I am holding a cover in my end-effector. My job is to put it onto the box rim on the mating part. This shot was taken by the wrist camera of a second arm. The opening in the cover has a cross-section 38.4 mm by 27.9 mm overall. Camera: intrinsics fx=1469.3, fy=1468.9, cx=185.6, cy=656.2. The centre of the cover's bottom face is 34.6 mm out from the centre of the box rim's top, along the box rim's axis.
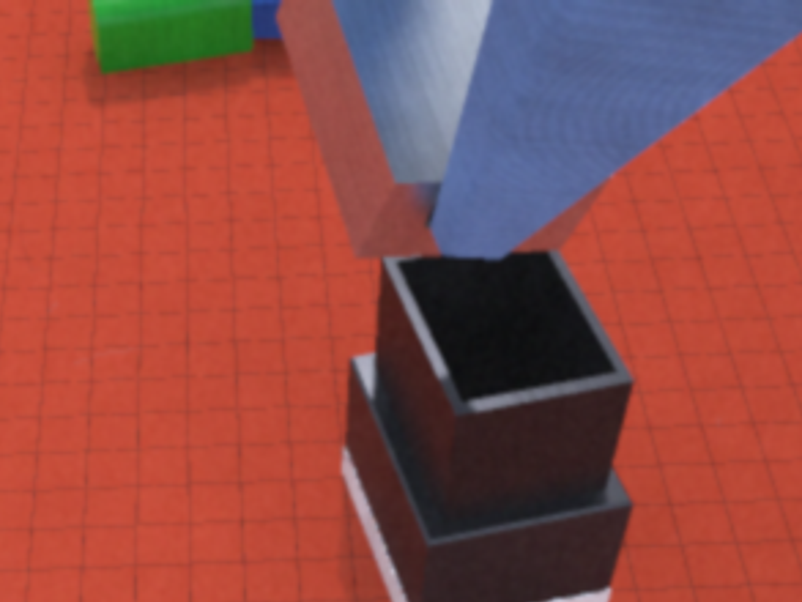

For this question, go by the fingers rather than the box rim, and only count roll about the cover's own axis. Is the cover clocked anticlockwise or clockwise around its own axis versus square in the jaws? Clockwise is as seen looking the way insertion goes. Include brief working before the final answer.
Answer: Across its lower end, its midline runs from [313, 135] to [513, 131]
Square in the fingers, that would run from [312, 131] to [514, 135]
So it's rolled about 2° anticlockwise
So: Anticlockwise
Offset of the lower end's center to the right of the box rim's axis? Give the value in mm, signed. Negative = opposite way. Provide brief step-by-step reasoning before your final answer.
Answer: Lower end at [415, 133], box rim at [502, 314]
Gap along the axis ≈ 34.6 mm
Pushed straight on, it lands at [399, 330]
Its miss has a component of 100.6 px to the left
Scale that way ≈ 6.56 px/mm
Offset = 100.6 / 6.56 = 15.3 mm
So: -15.3
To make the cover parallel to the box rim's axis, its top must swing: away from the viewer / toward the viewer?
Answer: Away
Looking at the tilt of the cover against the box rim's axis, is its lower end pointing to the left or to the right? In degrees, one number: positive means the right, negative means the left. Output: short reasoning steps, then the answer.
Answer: Lower end at [415, 133]
10 mm back along its center line: [444, 78]
If it were straight, that would be at [421, 65]
The difference has a component of 24.5 px to the right
At about 7.8 px/mm, that's 24.5 / 7.8 = 3.1 mm
Its top leans asin(3.1 / 10) = 18° that way, so its lower end points to the left
So: -18
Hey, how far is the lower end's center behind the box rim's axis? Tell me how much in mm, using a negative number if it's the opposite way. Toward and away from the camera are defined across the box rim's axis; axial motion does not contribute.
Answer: -5.6
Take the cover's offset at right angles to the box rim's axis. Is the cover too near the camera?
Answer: Yes
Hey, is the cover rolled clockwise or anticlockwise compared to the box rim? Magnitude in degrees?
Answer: Anticlockwise, 2°
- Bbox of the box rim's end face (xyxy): [381, 224, 634, 415]
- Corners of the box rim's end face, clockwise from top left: [381, 254], [543, 224], [634, 380], [456, 415]
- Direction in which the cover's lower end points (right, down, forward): [-0.23, 0.40, 0.89]
